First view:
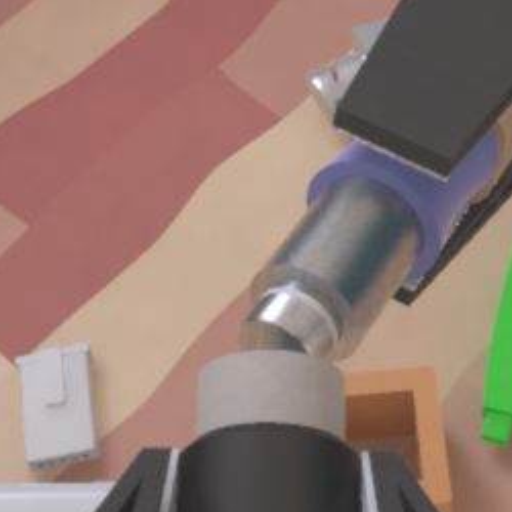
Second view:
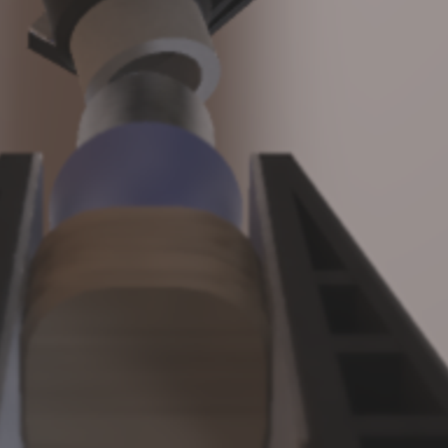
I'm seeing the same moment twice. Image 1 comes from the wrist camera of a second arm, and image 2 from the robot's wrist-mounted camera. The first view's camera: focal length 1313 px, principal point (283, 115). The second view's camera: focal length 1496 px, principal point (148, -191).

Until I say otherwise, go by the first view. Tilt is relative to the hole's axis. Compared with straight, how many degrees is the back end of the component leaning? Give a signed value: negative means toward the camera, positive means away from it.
+18°
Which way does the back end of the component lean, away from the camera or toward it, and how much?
Away from the camera, 18 degrees.
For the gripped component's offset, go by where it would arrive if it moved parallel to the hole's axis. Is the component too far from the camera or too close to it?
Too far from the camera, by 1.8 mm.
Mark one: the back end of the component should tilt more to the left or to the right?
left
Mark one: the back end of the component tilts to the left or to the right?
right
